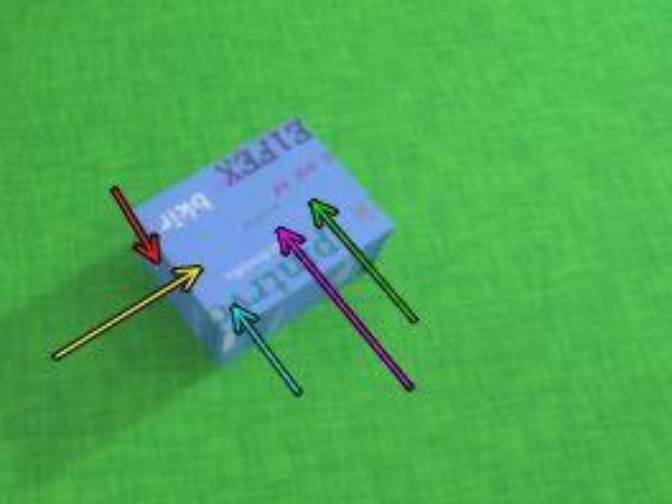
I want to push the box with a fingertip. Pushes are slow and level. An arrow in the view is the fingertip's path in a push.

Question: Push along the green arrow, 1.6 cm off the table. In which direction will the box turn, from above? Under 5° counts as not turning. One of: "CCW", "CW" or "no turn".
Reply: CCW
